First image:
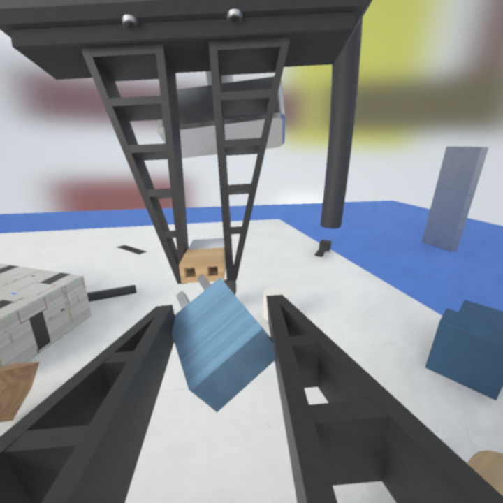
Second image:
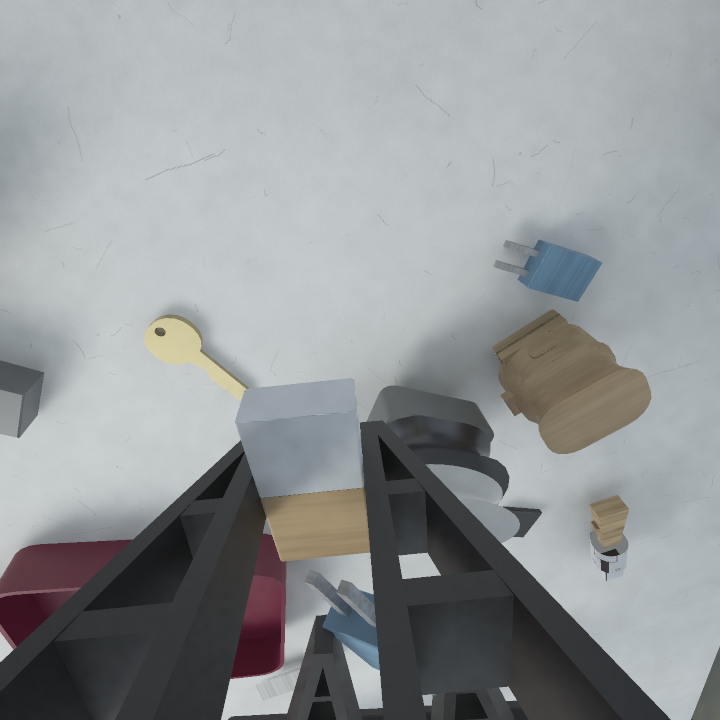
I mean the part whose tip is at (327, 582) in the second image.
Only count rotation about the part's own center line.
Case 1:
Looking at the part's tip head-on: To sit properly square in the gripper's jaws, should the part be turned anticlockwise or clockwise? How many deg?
Anticlockwise, 28 deg

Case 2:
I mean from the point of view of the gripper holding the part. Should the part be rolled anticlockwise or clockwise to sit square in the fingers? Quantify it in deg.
Clockwise, 28 deg

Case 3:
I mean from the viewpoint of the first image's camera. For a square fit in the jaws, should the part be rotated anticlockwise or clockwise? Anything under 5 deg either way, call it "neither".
Clockwise
